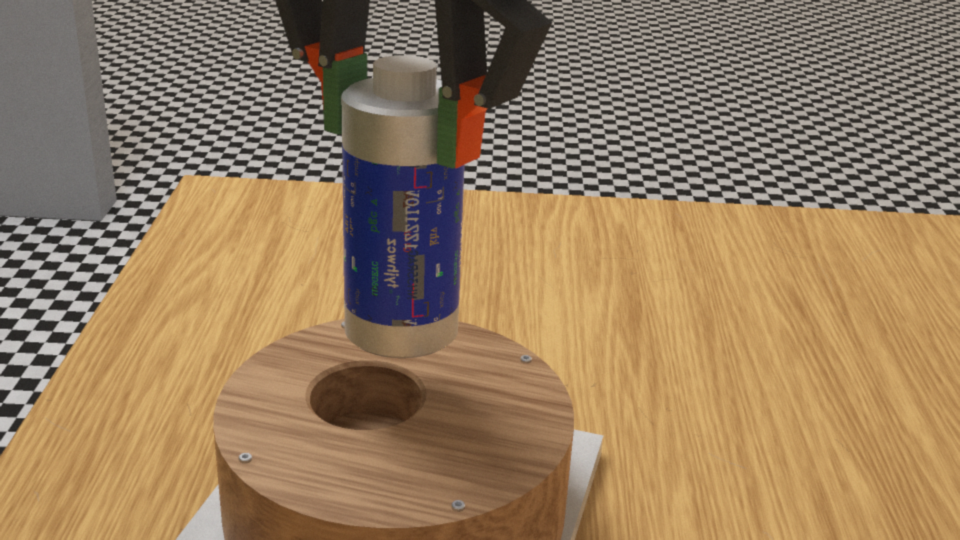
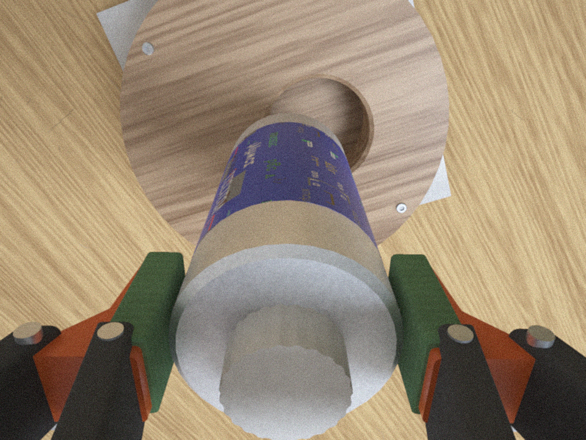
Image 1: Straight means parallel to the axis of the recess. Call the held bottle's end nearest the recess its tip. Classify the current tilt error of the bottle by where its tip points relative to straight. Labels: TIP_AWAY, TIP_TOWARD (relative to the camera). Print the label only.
TIP_TOWARD

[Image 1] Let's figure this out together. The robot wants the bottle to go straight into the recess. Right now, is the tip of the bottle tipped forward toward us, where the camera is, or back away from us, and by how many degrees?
Forward toward us, 3 degrees.

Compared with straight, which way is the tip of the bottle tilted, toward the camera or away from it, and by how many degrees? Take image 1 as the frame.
Toward the camera, 3°

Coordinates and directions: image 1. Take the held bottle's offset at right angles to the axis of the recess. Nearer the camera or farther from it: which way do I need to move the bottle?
Farther from it.

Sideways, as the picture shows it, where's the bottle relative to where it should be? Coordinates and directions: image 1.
Too far right
